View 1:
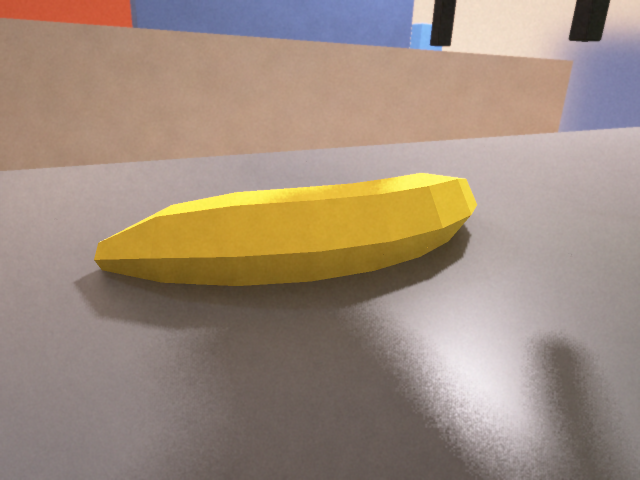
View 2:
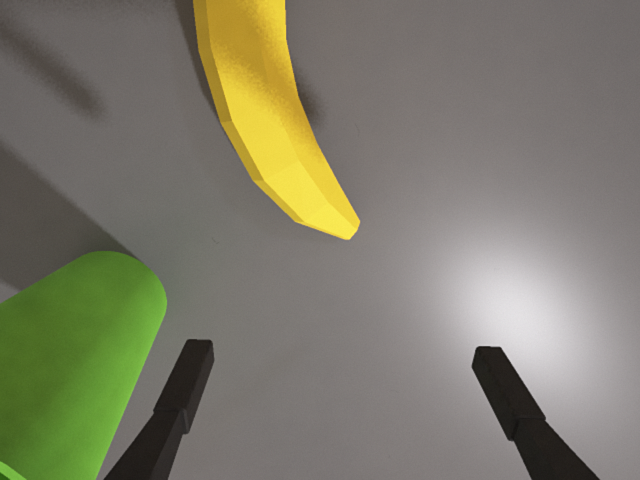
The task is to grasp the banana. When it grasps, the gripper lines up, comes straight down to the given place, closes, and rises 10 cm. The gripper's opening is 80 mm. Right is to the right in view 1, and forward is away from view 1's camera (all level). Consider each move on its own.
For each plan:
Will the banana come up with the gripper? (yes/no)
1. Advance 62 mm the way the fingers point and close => no
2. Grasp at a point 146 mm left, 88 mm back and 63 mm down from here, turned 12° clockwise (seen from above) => no
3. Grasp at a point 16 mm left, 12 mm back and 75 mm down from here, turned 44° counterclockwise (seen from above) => yes
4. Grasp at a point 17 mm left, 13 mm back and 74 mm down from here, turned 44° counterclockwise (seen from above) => yes
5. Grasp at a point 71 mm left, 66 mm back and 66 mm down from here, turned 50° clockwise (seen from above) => no
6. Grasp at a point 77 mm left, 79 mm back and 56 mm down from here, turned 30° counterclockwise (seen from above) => no
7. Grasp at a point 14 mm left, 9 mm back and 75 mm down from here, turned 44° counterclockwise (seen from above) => yes
